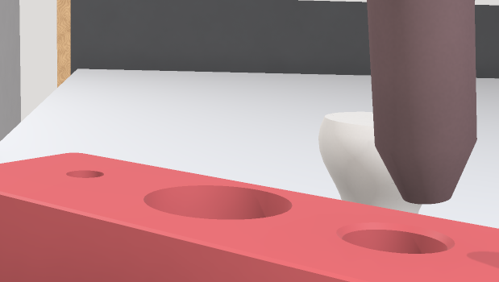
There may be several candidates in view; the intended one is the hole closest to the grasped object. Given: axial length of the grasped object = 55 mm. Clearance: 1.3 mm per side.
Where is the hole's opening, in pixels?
[394, 237]
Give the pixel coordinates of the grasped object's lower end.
[426, 197]
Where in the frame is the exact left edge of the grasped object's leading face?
[402, 197]
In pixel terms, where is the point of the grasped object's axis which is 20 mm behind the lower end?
[423, 114]
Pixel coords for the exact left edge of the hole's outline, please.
[342, 231]
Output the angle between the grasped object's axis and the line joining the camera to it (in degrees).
72.1
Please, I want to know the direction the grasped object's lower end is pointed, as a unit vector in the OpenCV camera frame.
[0.13, 0.95, 0.28]
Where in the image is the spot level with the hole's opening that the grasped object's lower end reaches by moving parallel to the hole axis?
[422, 244]
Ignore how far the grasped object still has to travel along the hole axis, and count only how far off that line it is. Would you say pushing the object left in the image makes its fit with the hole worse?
No
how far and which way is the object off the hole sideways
6.5 mm right
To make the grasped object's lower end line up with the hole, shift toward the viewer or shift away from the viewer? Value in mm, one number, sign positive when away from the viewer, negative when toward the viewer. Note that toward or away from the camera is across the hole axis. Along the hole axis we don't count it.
4.0
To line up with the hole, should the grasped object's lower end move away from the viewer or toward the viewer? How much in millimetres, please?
4.0 mm away
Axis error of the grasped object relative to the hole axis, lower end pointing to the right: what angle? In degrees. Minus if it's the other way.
7.2
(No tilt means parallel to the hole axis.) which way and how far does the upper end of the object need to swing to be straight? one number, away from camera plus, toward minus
+6.1°
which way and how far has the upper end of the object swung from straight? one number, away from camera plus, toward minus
-6.1°
